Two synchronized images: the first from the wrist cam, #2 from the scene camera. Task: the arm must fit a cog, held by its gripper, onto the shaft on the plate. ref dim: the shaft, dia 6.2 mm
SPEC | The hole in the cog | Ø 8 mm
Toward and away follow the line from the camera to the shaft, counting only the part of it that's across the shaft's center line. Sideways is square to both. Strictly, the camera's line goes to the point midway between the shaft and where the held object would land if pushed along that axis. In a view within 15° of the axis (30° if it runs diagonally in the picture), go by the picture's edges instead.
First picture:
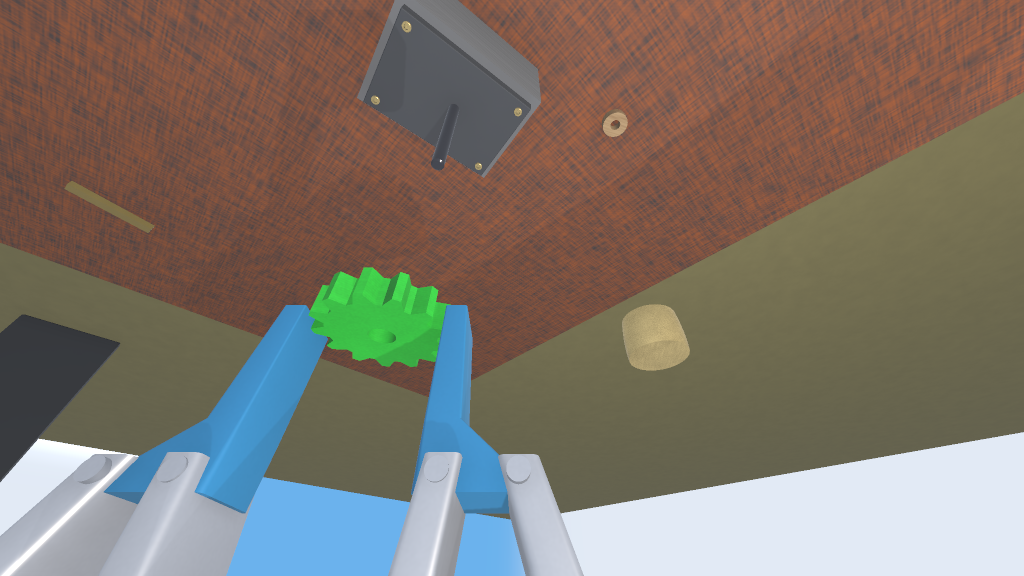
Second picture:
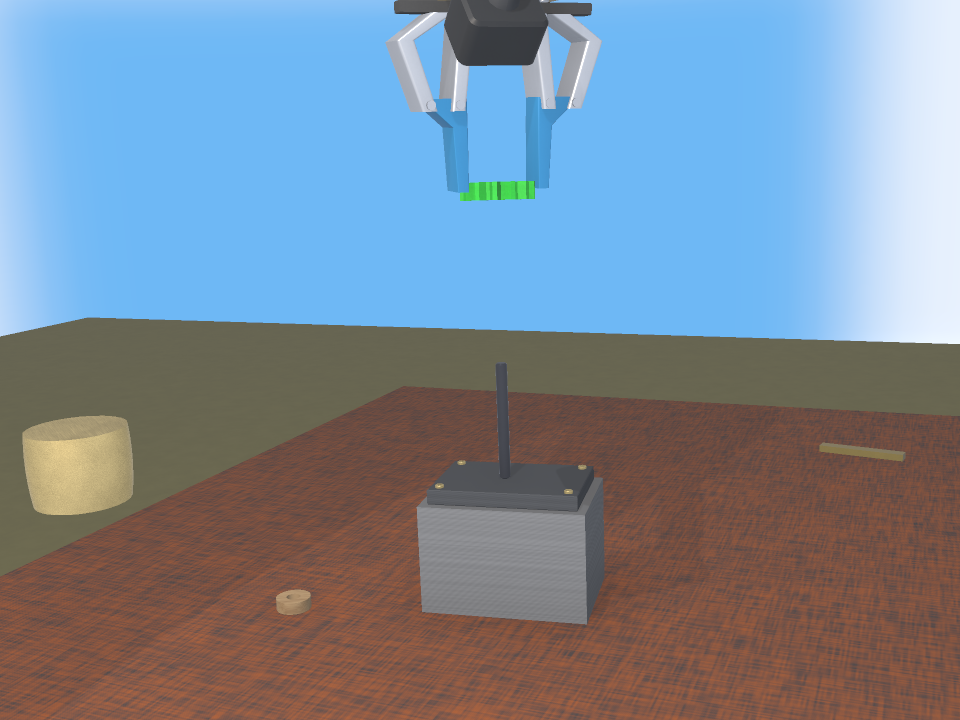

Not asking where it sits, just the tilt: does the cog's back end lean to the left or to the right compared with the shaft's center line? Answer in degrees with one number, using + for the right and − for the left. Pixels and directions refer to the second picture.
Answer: 0

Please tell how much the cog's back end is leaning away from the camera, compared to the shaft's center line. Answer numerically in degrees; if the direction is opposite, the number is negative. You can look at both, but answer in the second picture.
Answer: 3

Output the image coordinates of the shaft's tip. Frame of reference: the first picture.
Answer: (437, 165)

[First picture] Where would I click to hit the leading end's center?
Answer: (390, 310)

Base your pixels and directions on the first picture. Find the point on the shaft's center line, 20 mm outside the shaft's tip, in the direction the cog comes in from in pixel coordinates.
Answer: (430, 189)

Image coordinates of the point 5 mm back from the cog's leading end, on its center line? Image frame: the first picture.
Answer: (385, 324)

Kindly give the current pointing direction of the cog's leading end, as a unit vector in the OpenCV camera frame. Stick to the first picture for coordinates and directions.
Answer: [0.02, -0.77, 0.64]

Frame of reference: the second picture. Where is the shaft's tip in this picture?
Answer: (501, 362)

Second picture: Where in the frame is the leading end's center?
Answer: (497, 199)

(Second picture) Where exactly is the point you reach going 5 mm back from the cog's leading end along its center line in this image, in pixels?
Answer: (497, 190)

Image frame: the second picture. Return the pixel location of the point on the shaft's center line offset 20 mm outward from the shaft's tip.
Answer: (499, 325)

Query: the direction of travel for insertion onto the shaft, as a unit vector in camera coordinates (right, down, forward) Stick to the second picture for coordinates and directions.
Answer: [0.04, 0.98, 0.20]

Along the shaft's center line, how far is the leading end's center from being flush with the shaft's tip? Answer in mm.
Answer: 86 mm

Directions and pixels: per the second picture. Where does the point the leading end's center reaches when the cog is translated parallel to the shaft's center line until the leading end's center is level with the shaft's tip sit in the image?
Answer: (503, 362)

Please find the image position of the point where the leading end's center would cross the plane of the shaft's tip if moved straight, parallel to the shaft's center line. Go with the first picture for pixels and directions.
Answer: (435, 163)
